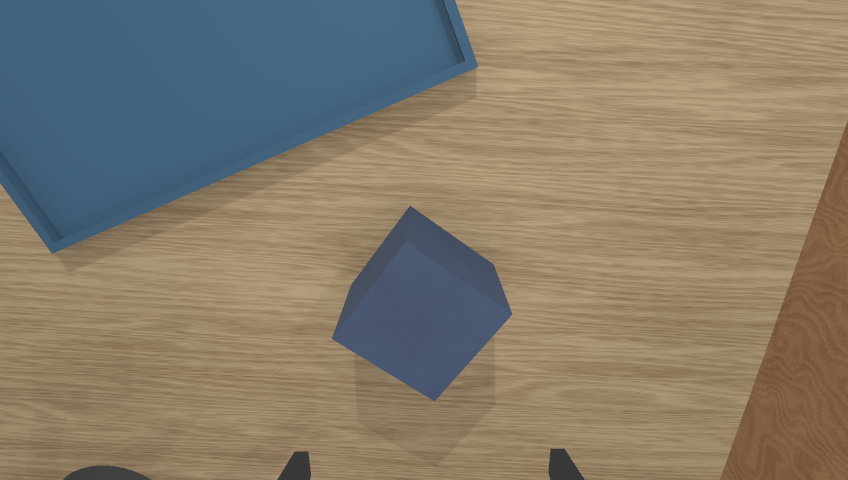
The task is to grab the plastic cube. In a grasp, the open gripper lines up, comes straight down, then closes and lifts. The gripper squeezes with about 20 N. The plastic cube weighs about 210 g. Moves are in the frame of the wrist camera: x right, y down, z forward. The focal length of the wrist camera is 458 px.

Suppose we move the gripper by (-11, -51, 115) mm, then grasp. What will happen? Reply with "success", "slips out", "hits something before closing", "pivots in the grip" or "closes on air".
hits something before closing
